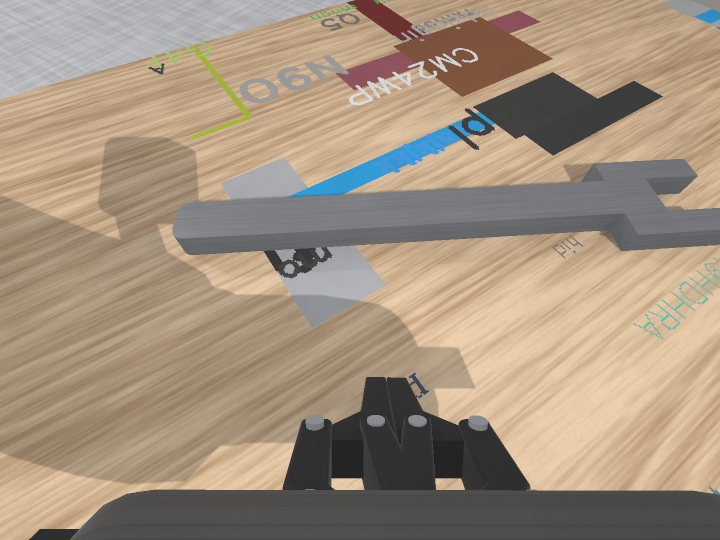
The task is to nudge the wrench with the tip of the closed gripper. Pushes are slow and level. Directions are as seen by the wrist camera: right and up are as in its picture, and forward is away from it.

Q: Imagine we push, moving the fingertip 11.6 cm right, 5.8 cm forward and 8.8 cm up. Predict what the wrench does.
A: It slides, and turns counterclockwise by about 15° (seen from above).

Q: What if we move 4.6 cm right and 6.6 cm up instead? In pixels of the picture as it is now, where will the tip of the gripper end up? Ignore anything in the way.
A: [522, 195]
